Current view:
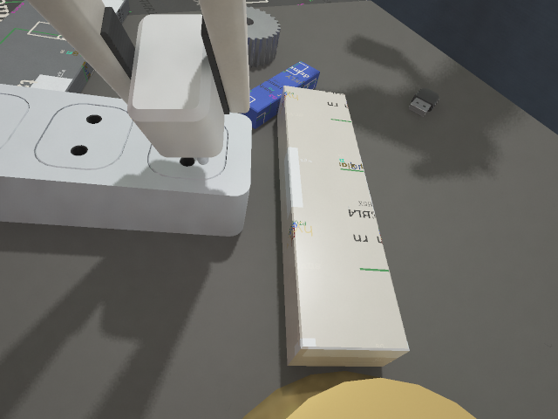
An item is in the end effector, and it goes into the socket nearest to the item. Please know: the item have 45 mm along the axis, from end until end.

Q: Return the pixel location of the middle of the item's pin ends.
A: (205, 138)
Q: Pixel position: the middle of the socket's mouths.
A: (190, 145)
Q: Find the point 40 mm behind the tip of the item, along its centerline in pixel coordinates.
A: (175, 70)
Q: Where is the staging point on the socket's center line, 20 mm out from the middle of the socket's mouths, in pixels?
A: (188, 104)
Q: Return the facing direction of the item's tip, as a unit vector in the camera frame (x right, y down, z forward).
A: [0.00, 0.27, 0.96]
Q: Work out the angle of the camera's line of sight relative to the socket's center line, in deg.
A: 47.6 deg
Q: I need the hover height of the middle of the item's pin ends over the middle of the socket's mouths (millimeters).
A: 8.6 mm
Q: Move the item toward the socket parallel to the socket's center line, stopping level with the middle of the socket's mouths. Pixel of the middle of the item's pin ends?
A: (204, 154)
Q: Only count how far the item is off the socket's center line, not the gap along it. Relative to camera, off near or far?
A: Near
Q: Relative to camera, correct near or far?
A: Far
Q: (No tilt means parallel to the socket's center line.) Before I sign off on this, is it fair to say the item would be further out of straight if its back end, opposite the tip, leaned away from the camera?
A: No
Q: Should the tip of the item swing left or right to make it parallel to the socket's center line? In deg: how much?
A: left, 12.6 deg
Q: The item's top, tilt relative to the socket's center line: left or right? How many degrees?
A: left, 12.6 deg
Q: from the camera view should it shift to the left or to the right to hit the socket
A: to the left
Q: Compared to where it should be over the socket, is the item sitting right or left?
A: right
